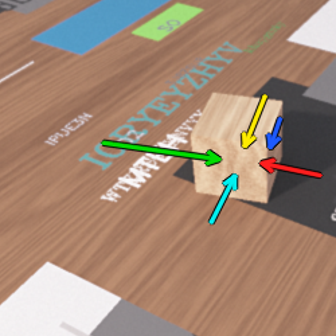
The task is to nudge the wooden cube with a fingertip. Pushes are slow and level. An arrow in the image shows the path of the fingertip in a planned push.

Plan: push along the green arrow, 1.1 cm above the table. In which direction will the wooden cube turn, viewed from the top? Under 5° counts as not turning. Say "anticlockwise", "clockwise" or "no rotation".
anticlockwise
